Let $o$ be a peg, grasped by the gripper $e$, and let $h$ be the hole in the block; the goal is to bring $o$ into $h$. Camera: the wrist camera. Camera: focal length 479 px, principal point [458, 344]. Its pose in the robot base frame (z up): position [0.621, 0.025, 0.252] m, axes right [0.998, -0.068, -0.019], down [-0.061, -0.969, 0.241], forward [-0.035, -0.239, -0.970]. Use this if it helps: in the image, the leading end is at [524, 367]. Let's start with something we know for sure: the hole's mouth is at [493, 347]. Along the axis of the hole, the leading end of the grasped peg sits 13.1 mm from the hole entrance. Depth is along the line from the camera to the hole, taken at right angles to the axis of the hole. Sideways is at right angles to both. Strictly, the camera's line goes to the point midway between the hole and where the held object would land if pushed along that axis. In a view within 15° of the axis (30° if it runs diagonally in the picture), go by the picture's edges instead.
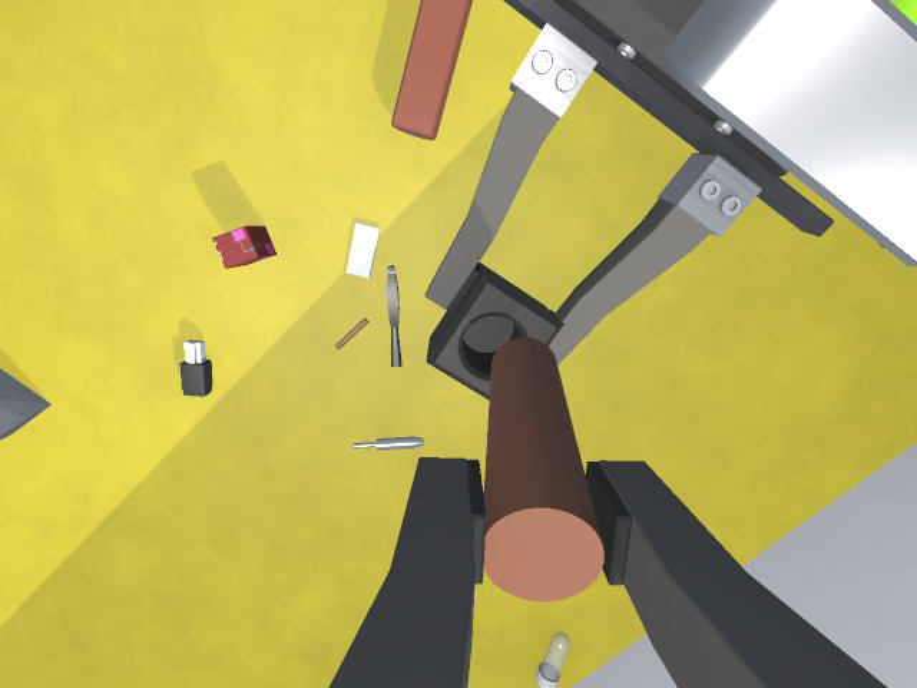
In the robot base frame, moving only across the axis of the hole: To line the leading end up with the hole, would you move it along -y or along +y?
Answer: +y
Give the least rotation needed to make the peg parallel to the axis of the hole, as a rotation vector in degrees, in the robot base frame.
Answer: [-6, 7, 0]
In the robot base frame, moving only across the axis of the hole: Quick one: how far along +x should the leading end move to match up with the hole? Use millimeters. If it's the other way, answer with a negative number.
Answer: -7.5
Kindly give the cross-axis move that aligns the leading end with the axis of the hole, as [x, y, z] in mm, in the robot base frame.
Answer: [-7.5, 3.1, 0.4]
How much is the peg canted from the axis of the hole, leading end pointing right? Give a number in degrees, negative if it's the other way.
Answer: 8.3
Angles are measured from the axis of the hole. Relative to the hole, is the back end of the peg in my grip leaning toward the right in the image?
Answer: No
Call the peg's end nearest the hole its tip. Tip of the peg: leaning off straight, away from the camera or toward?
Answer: Toward
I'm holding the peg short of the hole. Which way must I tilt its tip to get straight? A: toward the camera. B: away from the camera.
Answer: B
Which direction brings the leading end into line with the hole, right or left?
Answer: left
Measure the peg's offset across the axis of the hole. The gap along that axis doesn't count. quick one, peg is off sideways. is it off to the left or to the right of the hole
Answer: to the right
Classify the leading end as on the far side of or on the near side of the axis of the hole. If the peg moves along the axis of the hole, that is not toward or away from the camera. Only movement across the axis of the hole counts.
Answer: far side
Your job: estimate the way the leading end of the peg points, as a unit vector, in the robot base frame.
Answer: [0.08, 0.13, -0.99]
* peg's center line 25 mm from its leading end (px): [528, 410]
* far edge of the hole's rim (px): [505, 374]
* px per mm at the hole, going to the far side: 3.0
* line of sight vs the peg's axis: 24.7°
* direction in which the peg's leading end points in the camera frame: [0.09, -0.37, 0.92]
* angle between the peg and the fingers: 9.0°
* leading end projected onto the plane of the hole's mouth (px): [517, 355]
